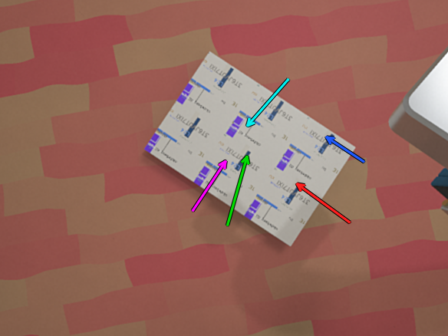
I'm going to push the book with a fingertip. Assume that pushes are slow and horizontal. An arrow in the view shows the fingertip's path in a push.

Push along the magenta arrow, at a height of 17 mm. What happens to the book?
It slides, and turns clockwise by about 10° (seen from above).

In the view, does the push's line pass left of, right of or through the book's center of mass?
Left of it

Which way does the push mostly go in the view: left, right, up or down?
up

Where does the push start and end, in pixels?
From [192, 210] to [225, 161]
